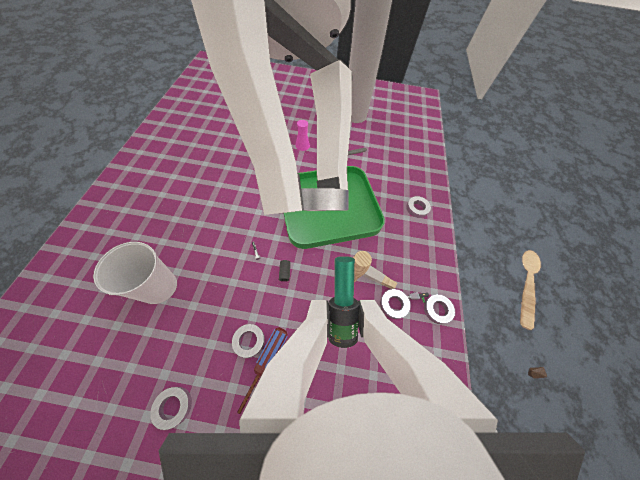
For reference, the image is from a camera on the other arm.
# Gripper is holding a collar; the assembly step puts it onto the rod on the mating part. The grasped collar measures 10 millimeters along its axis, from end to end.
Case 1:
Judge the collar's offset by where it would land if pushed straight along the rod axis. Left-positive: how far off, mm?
17.8 mm
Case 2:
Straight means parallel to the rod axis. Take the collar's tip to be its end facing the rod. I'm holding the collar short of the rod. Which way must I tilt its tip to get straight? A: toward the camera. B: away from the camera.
B
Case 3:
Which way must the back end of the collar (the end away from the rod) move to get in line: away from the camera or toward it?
Toward it
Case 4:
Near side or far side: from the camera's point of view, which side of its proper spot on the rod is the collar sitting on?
Near side
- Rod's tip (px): [344, 259]
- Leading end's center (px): [313, 210]
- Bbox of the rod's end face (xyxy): [334, 256, 354, 262]
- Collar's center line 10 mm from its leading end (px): [313, 191]
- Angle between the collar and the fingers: 7°
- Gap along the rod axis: 2.89 cm
